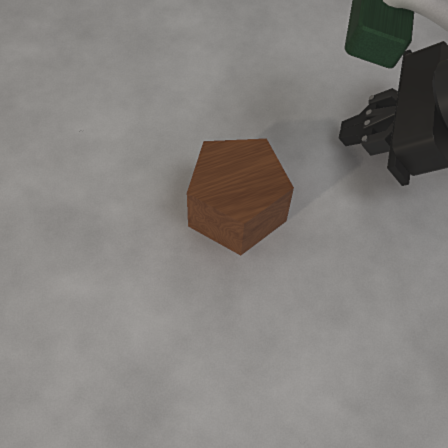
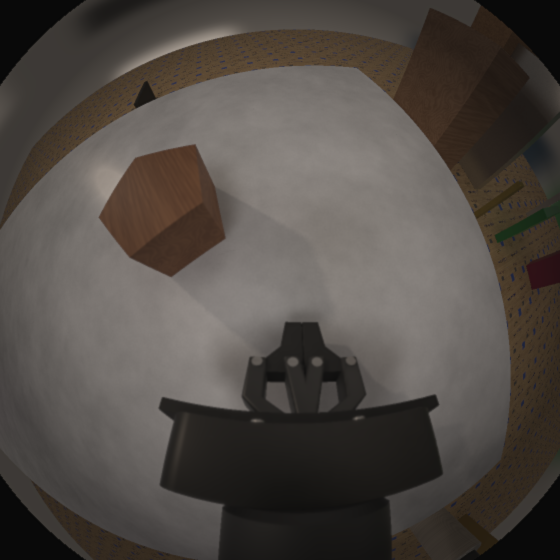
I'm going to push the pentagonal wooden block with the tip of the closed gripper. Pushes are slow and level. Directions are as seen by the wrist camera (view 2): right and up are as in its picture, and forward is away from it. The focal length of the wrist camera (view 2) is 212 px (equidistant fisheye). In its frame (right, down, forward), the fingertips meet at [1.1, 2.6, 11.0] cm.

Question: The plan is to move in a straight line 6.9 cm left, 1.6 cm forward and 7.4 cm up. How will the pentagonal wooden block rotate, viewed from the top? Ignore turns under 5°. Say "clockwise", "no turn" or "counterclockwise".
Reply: counterclockwise

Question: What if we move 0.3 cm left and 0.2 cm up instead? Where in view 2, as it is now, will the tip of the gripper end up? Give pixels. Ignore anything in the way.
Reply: [294, 325]

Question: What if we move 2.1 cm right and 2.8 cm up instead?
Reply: [340, 276]
